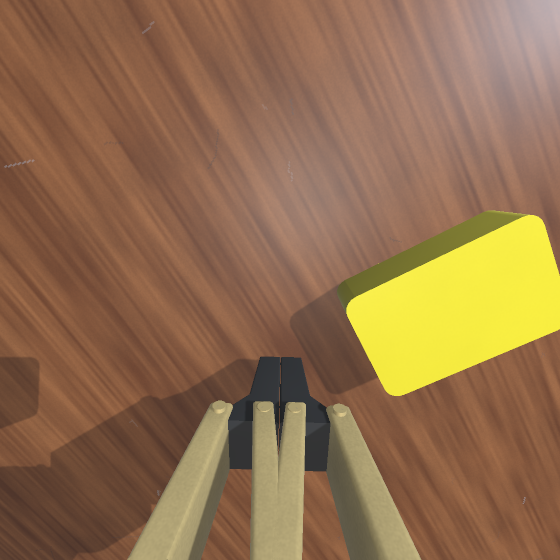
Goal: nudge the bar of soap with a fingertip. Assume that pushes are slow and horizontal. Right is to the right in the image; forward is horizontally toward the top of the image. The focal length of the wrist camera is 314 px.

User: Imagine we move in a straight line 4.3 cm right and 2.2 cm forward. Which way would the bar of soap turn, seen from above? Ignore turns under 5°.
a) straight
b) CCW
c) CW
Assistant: a
